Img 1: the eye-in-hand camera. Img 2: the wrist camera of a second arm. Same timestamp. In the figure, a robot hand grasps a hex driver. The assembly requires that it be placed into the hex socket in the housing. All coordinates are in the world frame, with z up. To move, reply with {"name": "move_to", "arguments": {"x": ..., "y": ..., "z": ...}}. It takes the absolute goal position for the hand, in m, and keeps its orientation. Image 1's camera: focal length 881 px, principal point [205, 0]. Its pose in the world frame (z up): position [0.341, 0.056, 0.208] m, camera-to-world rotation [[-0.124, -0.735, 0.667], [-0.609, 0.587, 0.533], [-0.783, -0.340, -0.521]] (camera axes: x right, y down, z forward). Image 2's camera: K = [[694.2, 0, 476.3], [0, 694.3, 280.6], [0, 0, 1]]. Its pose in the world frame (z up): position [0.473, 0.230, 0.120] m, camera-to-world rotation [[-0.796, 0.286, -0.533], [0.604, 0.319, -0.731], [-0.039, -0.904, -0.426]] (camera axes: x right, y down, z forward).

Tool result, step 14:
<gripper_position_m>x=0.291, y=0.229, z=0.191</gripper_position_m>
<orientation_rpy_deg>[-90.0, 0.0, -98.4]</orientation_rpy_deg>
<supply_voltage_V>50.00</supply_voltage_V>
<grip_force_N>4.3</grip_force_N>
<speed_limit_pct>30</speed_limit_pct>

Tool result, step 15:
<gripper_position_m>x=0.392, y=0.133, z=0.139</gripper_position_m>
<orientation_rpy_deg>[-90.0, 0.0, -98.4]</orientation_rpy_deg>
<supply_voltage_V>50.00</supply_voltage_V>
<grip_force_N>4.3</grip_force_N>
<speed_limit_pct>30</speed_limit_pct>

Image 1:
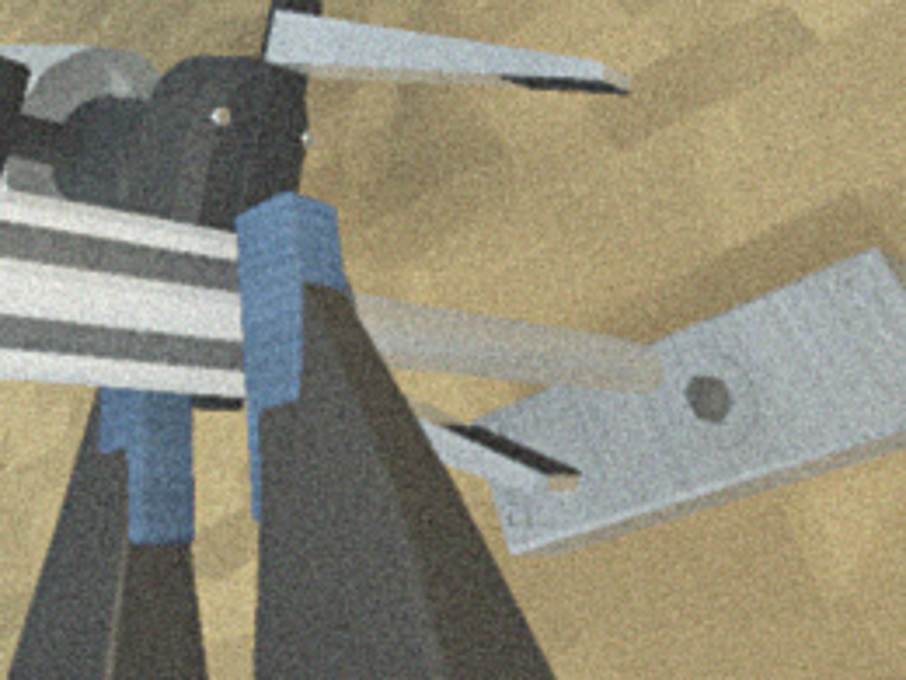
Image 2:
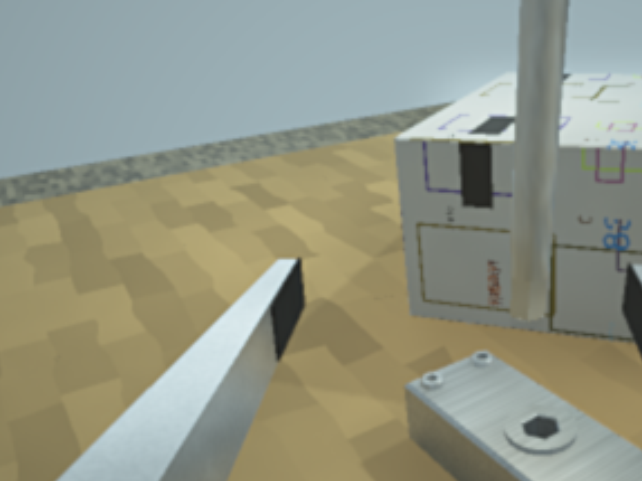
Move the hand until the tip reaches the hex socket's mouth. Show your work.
Now at x=0.392, y=0.133, z=0.139
Move by x=-0.001, y=0.004, z=-0.029
x: 0.392 - 0.001 = 0.391
y: 0.133 + 0.004 = 0.137
z: 0.139 - 0.029 = 0.110
Answer: {"name": "move_to", "arguments": {"x": 0.391, "y": 0.137, "z": 0.110}}
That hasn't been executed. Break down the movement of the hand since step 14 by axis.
x=0.101, y=-0.096, z=-0.052
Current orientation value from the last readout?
[-90.0, 0.0, -98.4]
